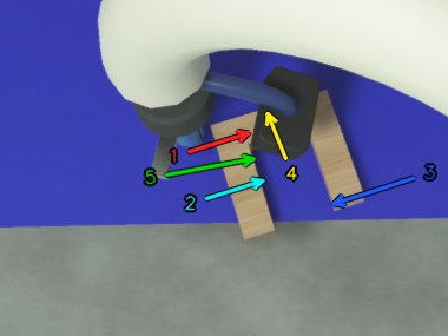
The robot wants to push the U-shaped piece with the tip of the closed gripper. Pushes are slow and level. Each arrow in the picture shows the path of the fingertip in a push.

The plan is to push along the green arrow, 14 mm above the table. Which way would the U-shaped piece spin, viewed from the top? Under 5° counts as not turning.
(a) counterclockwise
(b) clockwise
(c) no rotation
c
